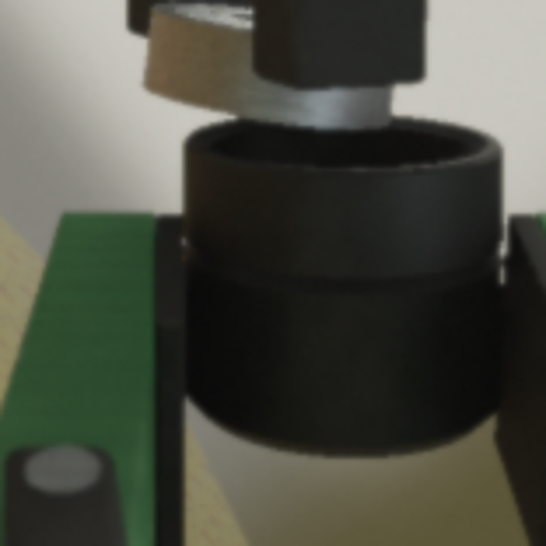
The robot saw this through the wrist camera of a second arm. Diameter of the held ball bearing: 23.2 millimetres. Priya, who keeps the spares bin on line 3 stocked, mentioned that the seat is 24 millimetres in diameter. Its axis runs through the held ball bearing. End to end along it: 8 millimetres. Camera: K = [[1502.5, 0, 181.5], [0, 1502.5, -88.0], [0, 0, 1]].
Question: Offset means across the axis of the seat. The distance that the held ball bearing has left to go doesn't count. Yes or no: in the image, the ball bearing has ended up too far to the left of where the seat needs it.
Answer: Yes

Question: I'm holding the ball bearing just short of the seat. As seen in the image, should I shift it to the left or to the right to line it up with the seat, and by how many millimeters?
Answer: To the right, 7.0 mm

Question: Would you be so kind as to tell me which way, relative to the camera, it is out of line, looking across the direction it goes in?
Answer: Away from the camera

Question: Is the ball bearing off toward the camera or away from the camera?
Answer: away from the camera

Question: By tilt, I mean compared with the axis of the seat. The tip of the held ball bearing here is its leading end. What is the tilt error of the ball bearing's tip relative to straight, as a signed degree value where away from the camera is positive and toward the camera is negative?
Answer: -2°

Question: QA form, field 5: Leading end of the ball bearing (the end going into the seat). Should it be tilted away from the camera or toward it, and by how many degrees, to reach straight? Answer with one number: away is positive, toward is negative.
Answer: 2°

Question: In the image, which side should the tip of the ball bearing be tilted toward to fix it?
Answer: Right

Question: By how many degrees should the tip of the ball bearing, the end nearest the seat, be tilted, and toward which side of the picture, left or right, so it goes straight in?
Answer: 8° to the right
